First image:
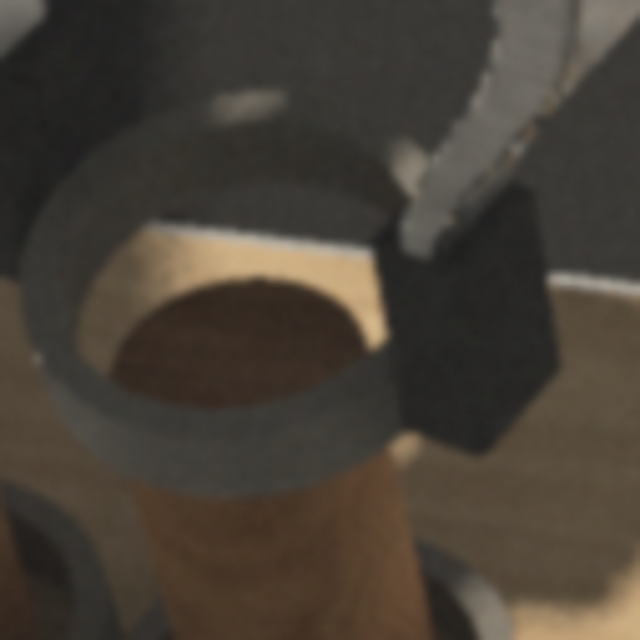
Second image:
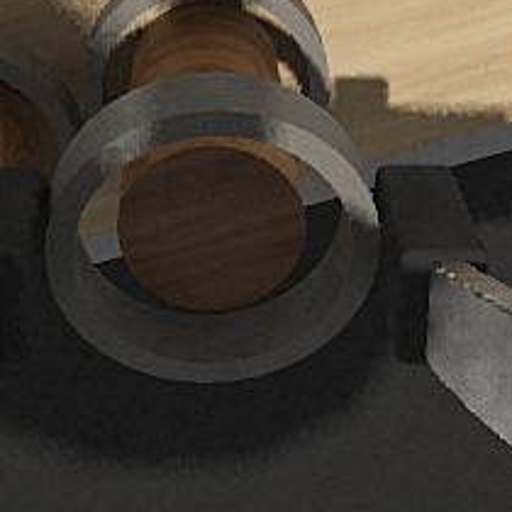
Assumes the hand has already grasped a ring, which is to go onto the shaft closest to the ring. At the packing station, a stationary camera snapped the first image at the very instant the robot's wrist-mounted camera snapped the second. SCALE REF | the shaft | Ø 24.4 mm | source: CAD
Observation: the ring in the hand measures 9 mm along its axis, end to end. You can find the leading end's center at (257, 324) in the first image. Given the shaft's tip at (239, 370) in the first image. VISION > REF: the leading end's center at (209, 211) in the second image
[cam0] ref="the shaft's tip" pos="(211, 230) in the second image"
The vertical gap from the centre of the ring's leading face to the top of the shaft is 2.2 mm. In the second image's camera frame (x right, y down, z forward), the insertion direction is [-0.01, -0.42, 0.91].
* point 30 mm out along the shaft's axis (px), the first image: (183, 139)
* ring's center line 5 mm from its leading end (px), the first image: (247, 291)
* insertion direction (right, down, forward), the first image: [0.04, 0.62, 0.78]
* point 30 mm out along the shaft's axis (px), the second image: (217, 370)
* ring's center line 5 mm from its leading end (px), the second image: (211, 234)
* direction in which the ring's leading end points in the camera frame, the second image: [-0.04, -0.51, 0.86]
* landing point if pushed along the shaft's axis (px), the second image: (208, 202)
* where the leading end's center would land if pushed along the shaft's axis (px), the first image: (261, 340)
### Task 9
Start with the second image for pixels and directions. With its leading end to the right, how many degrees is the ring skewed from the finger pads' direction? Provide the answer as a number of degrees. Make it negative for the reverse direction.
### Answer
-3.0
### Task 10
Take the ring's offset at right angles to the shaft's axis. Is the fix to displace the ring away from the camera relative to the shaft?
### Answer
Yes
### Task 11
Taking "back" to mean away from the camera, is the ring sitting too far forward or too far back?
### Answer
too far forward
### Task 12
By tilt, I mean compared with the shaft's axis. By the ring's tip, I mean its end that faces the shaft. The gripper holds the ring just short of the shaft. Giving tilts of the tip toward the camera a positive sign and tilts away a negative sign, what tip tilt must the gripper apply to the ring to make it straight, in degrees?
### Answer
-5.8°
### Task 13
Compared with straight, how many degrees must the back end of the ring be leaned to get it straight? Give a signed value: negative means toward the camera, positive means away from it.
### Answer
-5.8°
